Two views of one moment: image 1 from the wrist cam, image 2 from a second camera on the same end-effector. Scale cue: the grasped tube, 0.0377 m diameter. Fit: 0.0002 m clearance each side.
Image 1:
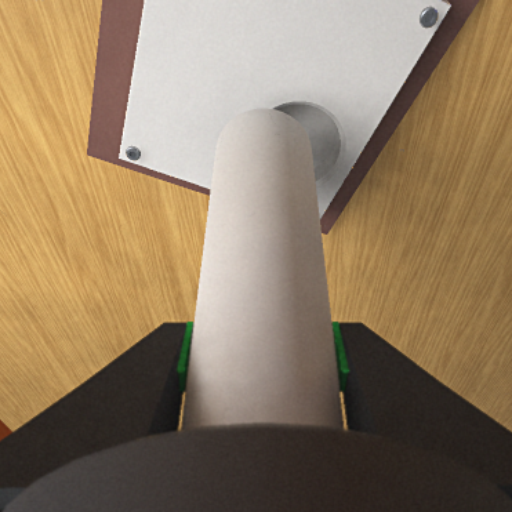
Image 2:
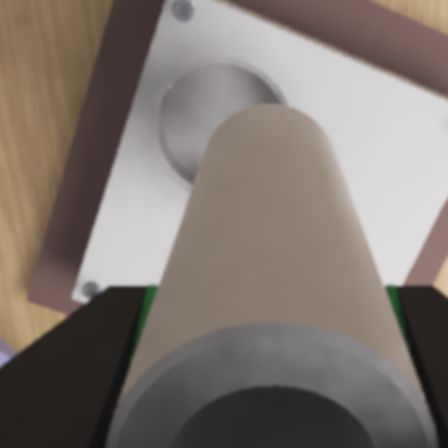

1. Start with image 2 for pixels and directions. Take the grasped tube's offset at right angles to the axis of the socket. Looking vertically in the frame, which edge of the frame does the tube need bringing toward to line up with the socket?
The top edge
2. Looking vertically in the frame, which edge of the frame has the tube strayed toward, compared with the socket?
The bottom edge
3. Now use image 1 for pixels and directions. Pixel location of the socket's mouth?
(296, 150)
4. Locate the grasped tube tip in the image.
(263, 156)
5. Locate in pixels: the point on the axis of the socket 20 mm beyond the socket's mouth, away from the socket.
(299, 177)
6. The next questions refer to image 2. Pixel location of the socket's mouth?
(221, 131)
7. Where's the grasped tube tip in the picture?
(270, 173)
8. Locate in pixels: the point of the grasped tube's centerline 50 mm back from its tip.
(270, 233)
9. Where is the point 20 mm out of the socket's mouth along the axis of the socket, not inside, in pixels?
(217, 147)
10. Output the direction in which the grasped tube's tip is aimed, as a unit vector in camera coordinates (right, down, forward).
[-0.02, -0.42, 0.91]
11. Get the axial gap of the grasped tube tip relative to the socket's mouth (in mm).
17.7 mm
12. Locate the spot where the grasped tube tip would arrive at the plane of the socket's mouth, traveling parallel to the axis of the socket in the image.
(270, 158)
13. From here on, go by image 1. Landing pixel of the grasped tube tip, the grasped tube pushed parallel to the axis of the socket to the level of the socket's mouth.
(263, 133)
